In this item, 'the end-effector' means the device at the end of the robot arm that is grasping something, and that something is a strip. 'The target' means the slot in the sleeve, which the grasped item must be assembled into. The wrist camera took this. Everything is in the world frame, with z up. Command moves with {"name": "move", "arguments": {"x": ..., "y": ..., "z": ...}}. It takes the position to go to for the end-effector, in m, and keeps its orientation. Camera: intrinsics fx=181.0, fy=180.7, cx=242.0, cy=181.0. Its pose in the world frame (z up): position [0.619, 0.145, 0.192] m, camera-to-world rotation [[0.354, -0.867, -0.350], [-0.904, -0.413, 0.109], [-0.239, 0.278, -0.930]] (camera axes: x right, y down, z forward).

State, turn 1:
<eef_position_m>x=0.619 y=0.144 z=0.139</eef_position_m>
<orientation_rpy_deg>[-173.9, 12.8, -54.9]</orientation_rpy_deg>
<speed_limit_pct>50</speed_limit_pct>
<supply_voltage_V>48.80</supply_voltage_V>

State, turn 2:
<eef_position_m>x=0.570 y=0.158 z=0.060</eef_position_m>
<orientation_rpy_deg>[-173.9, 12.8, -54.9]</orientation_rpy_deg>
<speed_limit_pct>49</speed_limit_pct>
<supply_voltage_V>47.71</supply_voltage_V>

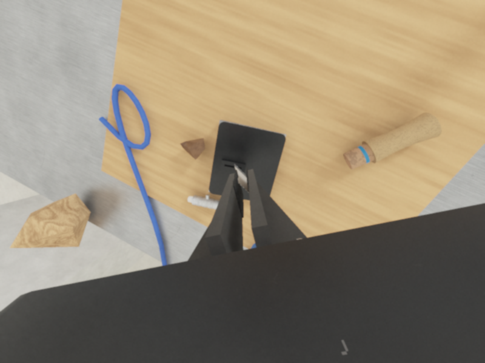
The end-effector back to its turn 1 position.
{"name": "move", "arguments": {"x": 0.619, "y": 0.144, "z": 0.139}}
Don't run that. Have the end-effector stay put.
{"name": "move", "arguments": {"x": 0.570, "y": 0.158, "z": 0.060}}
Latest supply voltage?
47.71 V
